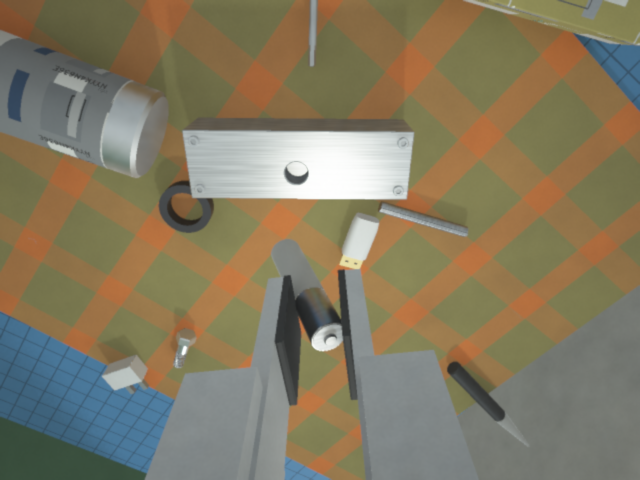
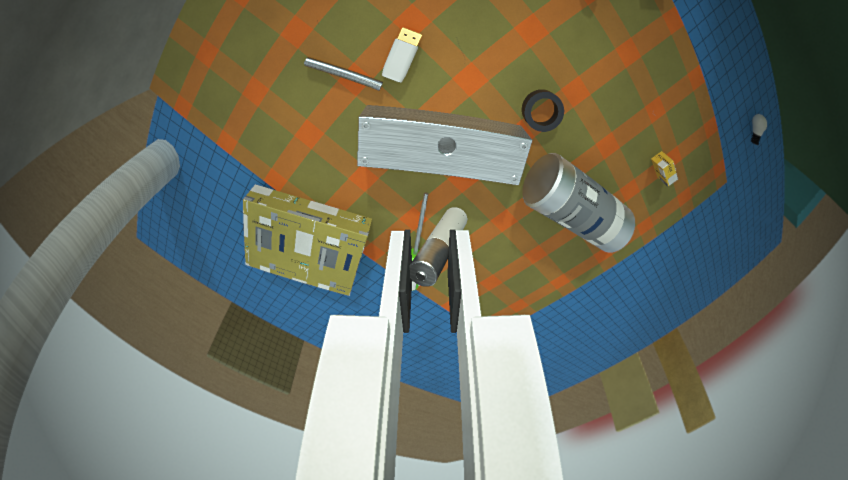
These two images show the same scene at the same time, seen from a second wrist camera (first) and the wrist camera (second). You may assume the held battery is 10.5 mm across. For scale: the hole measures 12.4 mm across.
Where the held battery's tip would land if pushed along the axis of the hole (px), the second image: [446, 145]
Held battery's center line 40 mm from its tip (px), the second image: [426, 268]
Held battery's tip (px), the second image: [456, 217]
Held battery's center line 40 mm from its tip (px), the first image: [324, 327]
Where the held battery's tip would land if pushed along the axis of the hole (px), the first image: [296, 174]
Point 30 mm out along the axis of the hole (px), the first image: [293, 194]
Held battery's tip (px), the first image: [285, 251]
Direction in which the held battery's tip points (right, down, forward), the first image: [-0.34, -0.52, 0.78]
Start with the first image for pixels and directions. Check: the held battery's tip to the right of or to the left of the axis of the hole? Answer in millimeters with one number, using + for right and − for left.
+0.3
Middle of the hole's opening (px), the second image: [447, 146]
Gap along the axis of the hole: 84.8 mm
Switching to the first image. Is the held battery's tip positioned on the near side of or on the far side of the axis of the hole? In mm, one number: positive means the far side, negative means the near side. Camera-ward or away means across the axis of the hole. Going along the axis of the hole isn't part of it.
+0.2
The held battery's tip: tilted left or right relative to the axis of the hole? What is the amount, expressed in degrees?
Left, 21°
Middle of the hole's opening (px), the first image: [296, 173]
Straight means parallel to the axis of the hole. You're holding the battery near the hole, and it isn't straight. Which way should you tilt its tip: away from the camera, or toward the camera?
away
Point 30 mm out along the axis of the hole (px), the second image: [449, 165]
